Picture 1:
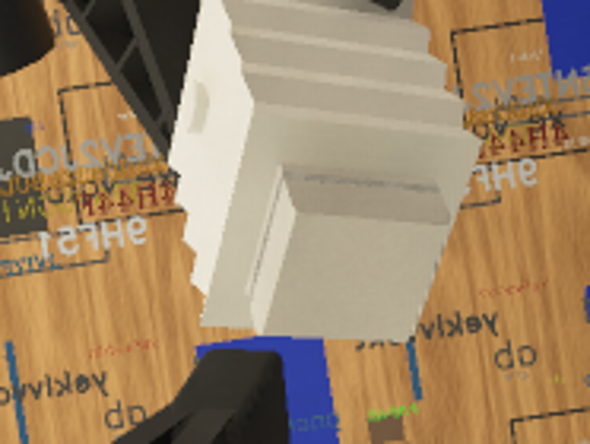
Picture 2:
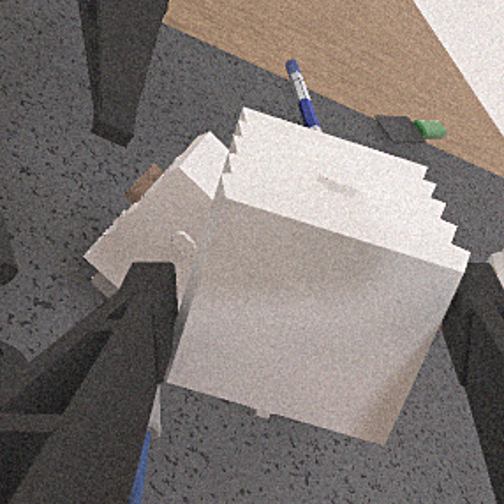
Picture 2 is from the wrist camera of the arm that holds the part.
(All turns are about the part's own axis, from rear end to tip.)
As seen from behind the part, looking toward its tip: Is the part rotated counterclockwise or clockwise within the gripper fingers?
Clockwise
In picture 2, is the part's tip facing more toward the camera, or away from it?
Away
